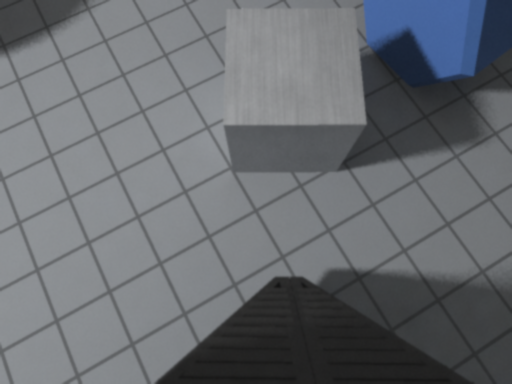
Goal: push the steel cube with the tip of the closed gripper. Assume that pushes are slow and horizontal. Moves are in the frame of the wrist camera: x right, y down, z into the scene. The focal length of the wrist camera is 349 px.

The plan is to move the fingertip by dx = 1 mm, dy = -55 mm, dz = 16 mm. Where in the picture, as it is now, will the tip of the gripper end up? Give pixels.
[286, 136]

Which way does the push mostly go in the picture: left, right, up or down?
up

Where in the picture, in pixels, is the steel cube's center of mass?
[287, 99]

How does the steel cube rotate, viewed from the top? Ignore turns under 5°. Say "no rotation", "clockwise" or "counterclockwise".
no rotation

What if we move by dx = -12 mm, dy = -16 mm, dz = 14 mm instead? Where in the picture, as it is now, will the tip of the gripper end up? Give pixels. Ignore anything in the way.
[252, 242]

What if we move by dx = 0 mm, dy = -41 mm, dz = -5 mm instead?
[289, 169]

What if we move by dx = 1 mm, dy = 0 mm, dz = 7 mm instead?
[288, 290]
